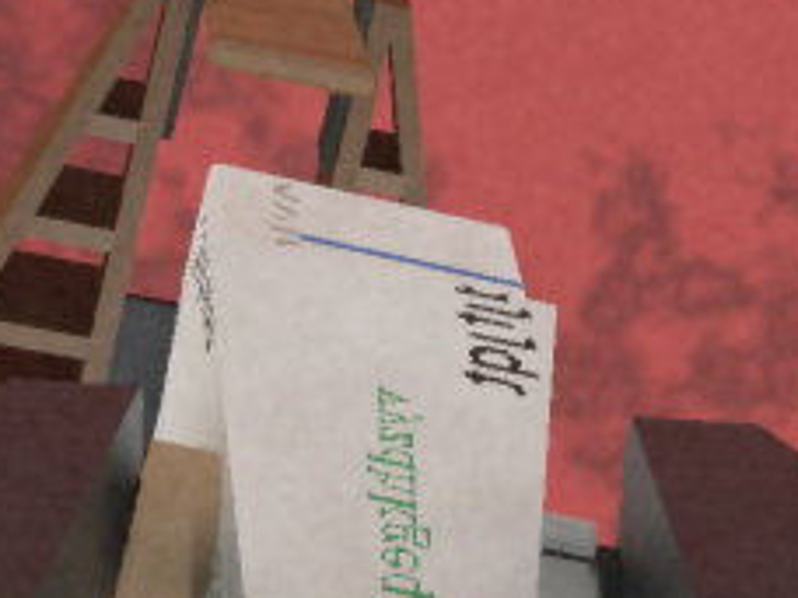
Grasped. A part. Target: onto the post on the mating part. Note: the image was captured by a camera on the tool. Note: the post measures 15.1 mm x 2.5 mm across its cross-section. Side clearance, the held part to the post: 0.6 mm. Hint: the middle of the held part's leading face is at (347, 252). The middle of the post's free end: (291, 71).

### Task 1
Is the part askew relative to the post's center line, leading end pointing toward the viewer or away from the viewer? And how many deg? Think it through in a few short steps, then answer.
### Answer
Leading end at (347, 252)
30 mm back along its center line: (354, 442)
If it were straight, that would be at (387, 442)
The difference has a component of 6.5 px toward the viewer
At about 16.48 px/mm, that's 6.5 / 16.48 = 0.4 mm
Its back end leans asin(0.4 / 30) = 1° that way, so its leading end points away from the viewer
Final answer: 1° away
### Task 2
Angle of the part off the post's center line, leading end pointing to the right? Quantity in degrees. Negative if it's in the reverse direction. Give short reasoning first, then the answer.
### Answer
Leading end at (347, 252)
30 mm back along its center line: (354, 442)
If it were straight, that would be at (387, 442)
The difference has a component of 31.8 px to the left
At about 17.99 px/mm, that's 31.8 / 17.99 = 1.8 mm
Its back end leans asin(1.8 / 30) = 3° that way, so its leading end points to the right
Final answer: 3
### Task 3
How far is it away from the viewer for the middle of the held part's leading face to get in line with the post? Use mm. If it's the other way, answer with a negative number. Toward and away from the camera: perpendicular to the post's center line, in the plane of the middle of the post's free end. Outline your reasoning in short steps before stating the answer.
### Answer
Leading end at (347, 252), post at (291, 71)
Gap along the axis ≈ 36.6 mm
Pushed straight on, it lands at (316, 105)
Its miss has a component of 38.5 px away from the viewer
Scale that way ≈ 11.0 px/mm
Offset = 38.5 / 11.0 = 3.5 mm
Final answer: -3.5
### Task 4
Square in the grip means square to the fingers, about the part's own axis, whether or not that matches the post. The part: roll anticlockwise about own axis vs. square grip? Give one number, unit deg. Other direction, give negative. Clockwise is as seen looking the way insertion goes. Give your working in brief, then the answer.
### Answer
Across its leading end, its midline runs from (197, 219) to (494, 285)
Square in the fingers, that would run from (194, 246) to (499, 259)
So it's rolled about 11° clockwise
Final answer: -11
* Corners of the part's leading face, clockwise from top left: (212, 160), (510, 227), (479, 342), (183, 278)
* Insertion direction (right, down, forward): [-0.11, -0.22, 0.97]
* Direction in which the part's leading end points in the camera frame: [-0.05, -0.22, 0.97]
